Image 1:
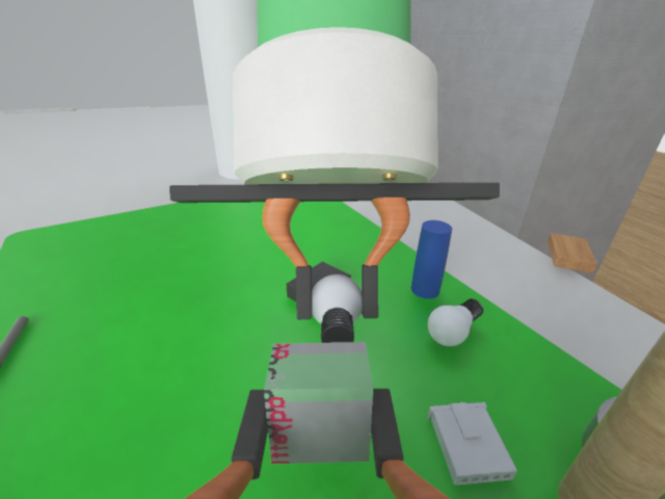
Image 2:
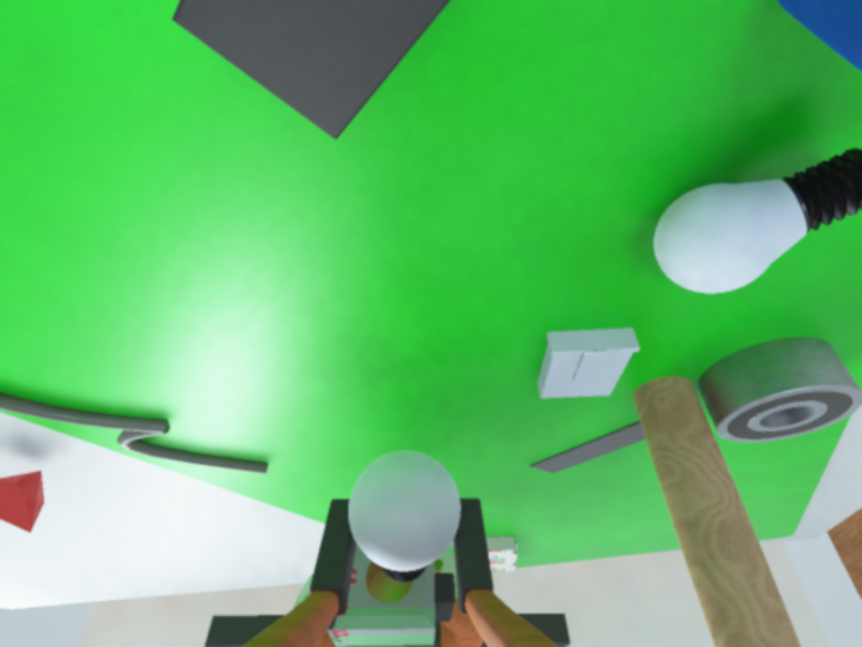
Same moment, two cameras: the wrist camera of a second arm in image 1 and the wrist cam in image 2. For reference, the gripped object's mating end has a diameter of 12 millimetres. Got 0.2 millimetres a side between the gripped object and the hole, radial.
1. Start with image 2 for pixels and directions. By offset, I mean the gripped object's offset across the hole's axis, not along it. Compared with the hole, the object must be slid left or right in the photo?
Left
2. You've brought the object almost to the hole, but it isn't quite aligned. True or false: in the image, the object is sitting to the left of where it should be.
False
